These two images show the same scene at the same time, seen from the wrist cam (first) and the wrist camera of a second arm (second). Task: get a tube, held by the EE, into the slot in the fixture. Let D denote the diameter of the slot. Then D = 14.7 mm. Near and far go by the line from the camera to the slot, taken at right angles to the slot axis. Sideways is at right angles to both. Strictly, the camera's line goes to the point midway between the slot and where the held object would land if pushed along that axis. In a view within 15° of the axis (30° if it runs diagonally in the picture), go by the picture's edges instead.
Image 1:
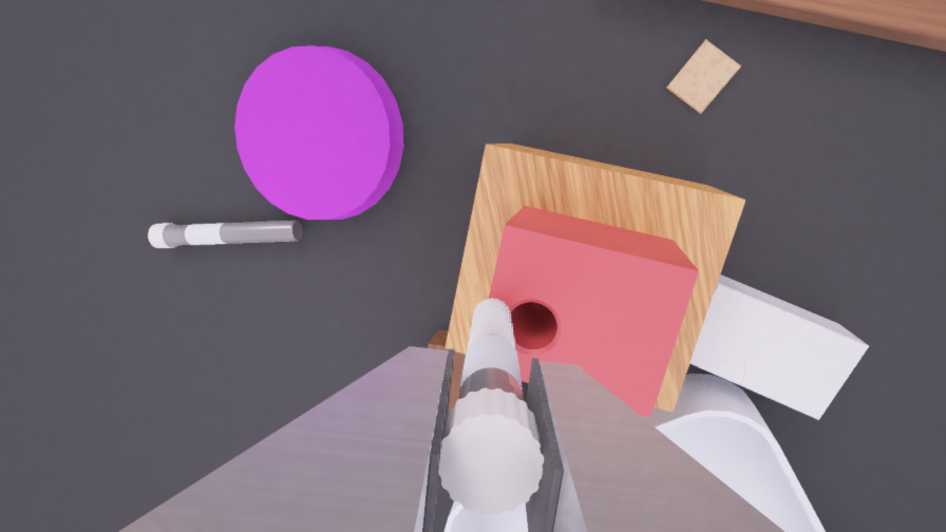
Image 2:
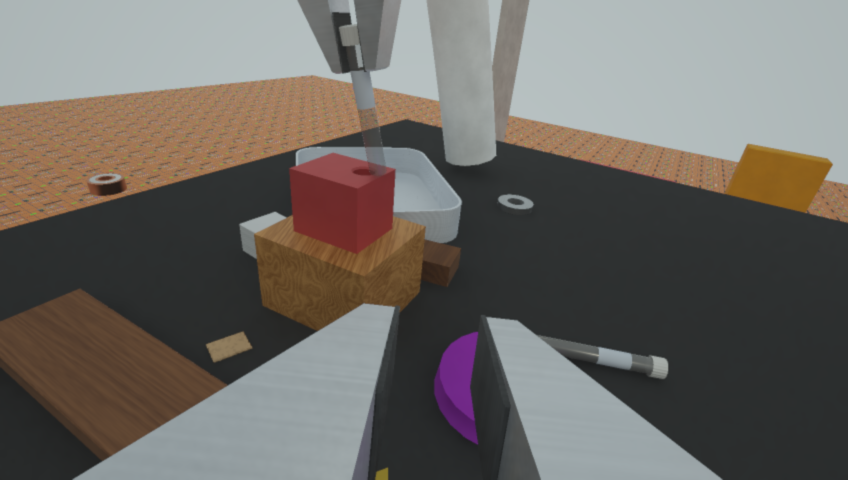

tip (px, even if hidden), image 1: [492, 316]
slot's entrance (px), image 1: [531, 327]
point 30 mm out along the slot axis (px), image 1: [517, 370]
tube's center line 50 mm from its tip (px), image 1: [491, 372]
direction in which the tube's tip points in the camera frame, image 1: [0.04, -0.12, 0.99]
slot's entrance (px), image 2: [364, 170]
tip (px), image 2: [378, 172]
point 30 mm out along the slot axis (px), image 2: [365, 125]
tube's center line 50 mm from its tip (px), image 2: [364, 93]
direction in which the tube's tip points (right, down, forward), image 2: [0.11, 0.84, 0.53]
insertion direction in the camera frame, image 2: [-0.09, 0.87, 0.48]
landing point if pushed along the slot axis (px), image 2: [378, 175]
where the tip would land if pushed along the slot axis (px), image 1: [493, 314]
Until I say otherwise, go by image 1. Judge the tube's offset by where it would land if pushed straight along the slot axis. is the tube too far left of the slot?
yes
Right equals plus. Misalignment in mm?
-11.7 mm
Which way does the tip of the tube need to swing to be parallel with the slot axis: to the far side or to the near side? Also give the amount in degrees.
near side, 10 degrees
